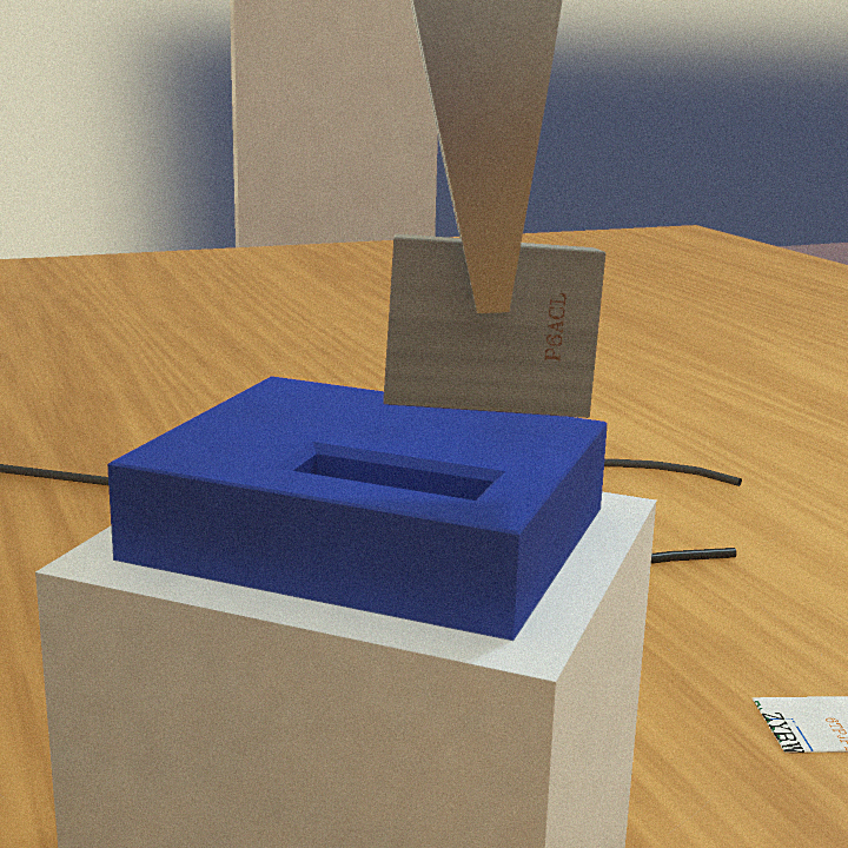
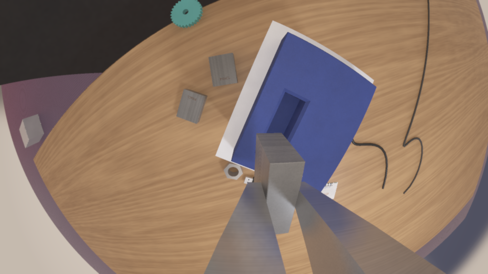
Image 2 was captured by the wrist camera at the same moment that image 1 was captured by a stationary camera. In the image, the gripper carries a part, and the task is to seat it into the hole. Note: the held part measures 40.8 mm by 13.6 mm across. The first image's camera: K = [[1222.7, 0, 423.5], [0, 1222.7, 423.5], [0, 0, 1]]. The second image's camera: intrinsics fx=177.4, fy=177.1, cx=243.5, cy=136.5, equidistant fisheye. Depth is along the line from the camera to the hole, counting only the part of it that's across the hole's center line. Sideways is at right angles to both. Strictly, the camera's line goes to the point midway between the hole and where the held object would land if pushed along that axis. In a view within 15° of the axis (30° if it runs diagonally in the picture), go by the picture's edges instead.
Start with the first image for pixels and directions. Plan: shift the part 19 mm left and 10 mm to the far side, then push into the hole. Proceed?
No. Swing the part's rear end 2° left and 7° to the near side, pivoting on its leading end. Roll it 22° clockwise, as seen from its rear end. Then make that move, and push it straight in.

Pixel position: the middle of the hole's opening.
[390, 469]

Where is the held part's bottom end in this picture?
[484, 405]

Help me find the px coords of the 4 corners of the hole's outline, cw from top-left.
[286, 466], [316, 445], [494, 472], [471, 496]

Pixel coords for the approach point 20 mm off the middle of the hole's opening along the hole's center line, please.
[391, 380]

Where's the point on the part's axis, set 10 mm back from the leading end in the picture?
[488, 356]

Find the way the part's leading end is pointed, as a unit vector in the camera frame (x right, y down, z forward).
[-0.07, 0.98, 0.20]

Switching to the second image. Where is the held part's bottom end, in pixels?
[266, 166]

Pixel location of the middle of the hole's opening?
[282, 127]

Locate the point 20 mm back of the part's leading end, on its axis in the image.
[274, 187]

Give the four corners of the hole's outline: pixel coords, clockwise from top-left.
[285, 92], [306, 102], [278, 159], [258, 151]

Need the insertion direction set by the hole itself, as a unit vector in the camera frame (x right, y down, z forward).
[0.03, -0.30, 0.95]

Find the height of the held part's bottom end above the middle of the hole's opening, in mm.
18

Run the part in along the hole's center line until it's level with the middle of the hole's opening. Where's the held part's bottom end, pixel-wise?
[264, 154]

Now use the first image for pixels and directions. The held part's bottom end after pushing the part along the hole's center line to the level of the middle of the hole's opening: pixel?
[480, 489]
